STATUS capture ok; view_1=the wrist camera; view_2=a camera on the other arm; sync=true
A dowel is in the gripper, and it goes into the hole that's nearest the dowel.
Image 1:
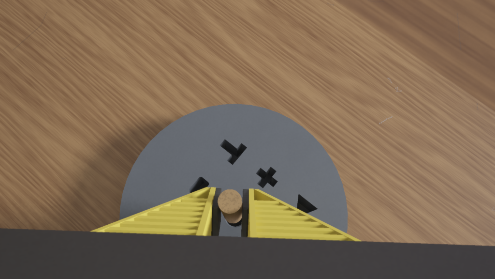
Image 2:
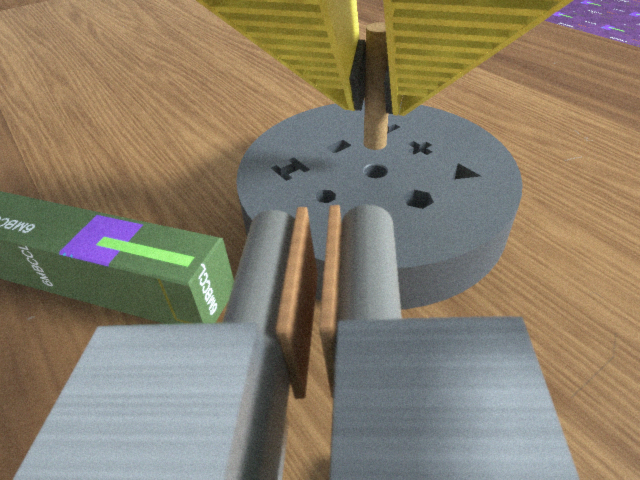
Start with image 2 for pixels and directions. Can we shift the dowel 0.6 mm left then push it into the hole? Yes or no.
No. That move goes the wrong way. Move the dowel 0.6 mm right. Then slide it straight in.
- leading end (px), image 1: [233, 213]
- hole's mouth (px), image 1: [235, 217]
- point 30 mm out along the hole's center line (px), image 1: [233, 208]
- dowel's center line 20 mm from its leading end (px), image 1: [231, 207]
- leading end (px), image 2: [375, 143]
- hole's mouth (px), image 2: [375, 170]
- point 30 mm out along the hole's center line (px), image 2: [380, 83]
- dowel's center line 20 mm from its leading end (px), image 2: [377, 82]
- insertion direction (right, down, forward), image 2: [0.04, 0.72, 0.69]
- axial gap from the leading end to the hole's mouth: 10.0 mm
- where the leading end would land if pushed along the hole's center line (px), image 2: [373, 170]
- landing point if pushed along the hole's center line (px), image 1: [233, 216]
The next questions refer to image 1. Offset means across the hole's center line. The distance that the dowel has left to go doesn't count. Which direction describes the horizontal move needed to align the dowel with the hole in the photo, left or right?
Right
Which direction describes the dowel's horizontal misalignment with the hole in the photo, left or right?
Left
